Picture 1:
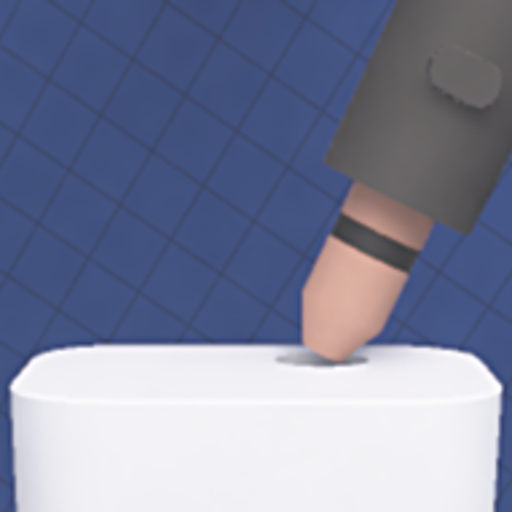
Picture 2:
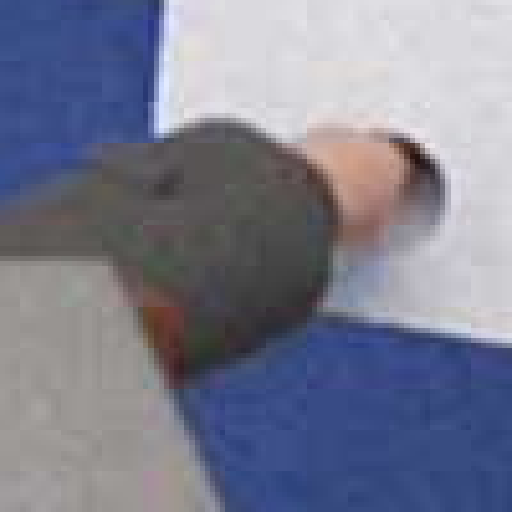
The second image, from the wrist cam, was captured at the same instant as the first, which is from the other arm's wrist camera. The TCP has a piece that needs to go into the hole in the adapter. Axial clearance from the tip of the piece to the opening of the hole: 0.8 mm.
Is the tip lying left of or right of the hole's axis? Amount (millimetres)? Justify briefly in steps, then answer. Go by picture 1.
Tip at (322, 352), hole at (321, 359)
Gap along the axis ≈ 0.8 mm
Pushed straight in, it lands at (322, 363)
Its miss has a component of 0.5 px right
Scale that way ≈ 14.62 px/mm
Offset = 0.5 / 14.62 = 0.0 mm
Final answer: 0.0 mm
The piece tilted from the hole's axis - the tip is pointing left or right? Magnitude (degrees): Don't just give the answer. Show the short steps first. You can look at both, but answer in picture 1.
Tip at (322, 352)
20 mm back along its center line: (462, 61)
If it were straight, that would be at (329, 29)
The difference has a component of 134.2 px right
At about 15.85 px/mm, that's 134.2 / 15.85 = 8.5 mm
Its back end leans asin(8.5 / 20) = 25° that way, so its tip points left
Final answer: left, 25°
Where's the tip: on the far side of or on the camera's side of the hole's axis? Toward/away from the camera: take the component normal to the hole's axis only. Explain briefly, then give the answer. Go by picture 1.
Picture 1: tip at (322, 352), hole at (321, 359)
Picture 2: tip at (380, 165), hole at (378, 193)
Let g be the gap along the axis, d the offset away from picture 1's camera, and s the offset to the right in picture 1
s ≈ 0.0 mm
In picture 1 it looks 0.5 mm out along the axis: 0.99 g + 0.15 d = 0.5
In picture 2 it looks -1.2 mm out along the axis: 0.42 g + 0.87 d + 0.25 s = -1.2
Solving: g = 0.8 mm, d = -1.8 mm
Final answer: camera's side
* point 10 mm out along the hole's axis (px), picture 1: (324, 207)
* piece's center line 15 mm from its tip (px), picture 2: (175, 257)
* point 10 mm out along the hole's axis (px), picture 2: (334, 277)
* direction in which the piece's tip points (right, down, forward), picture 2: [0.77, -0.33, 0.55]
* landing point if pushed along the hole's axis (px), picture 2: (383, 159)
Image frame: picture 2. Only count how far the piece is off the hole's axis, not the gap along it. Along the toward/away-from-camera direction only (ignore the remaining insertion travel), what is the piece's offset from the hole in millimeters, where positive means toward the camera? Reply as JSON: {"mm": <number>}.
{"mm": 1.7}
